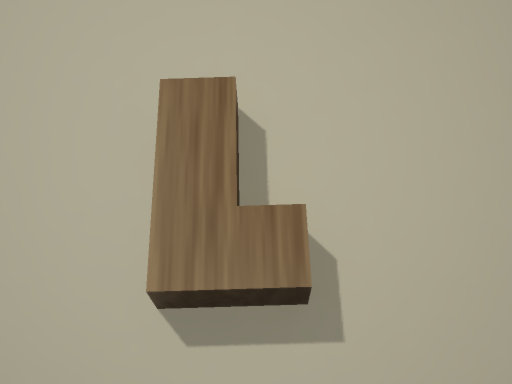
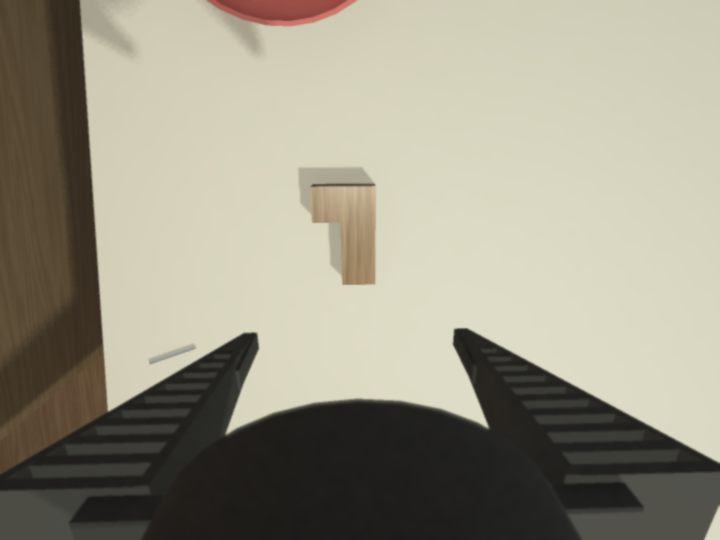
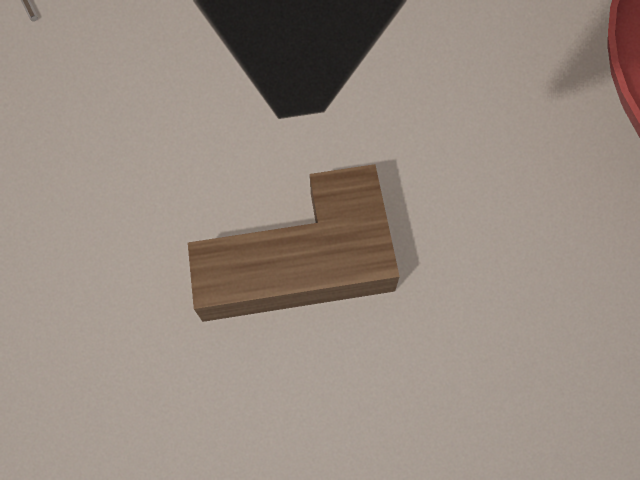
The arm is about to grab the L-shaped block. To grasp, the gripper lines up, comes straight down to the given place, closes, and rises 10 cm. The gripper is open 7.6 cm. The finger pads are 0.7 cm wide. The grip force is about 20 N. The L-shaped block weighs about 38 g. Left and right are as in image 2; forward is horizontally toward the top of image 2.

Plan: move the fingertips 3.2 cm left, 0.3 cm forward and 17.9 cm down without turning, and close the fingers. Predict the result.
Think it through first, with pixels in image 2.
Open fingertips: [270, 228] and [360, 226]
Their height above the table: 1.1 cm
Way in: a finger hits the L-shaped block at [362, 224].
Answer: A finger hits the L-shaped block on the way in.

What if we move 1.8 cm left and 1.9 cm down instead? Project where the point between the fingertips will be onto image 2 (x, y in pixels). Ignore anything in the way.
[314, 316]

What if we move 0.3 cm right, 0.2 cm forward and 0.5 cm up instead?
[363, 340]

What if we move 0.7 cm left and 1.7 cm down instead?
[339, 318]

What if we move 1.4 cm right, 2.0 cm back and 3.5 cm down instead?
[382, 336]
